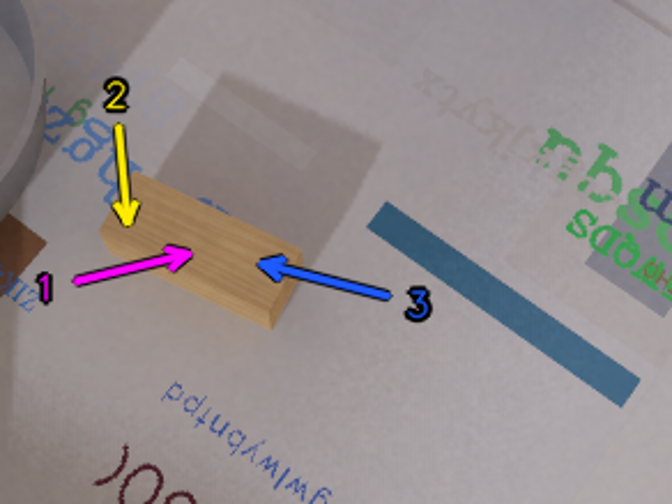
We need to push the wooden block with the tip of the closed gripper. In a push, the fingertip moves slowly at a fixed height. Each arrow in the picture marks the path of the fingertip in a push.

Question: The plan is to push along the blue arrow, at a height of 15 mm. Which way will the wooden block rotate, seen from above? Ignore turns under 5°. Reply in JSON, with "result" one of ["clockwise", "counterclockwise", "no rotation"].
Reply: {"result": "no rotation"}
